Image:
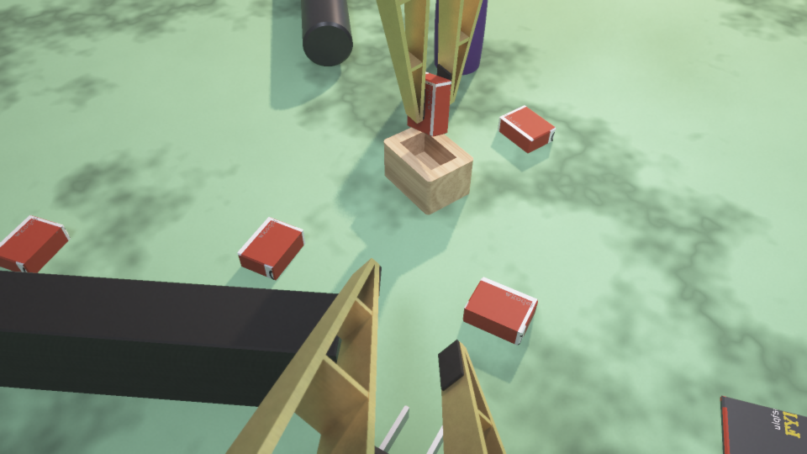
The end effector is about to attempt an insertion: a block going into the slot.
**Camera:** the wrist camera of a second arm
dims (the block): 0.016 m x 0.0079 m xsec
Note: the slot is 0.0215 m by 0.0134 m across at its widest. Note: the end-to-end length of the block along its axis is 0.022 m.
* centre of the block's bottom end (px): (426, 130)
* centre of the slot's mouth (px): (428, 149)
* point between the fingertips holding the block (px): (430, 107)
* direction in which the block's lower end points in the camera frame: [-0.04, 0.88, 0.47]
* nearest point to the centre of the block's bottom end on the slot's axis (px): (428, 133)
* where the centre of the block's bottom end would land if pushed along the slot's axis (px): (426, 146)

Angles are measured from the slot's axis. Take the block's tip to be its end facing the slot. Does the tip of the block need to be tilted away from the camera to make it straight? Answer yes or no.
yes

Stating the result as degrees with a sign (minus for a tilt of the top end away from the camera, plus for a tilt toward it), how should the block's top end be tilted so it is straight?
+19.2°

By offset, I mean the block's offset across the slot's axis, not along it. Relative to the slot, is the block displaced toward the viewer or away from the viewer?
Away from the viewer

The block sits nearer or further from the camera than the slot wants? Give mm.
Further, 2 mm.

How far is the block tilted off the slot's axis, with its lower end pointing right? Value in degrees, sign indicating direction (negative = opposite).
-0.9
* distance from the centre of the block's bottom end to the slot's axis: 2 mm
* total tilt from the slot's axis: 19.2 deg
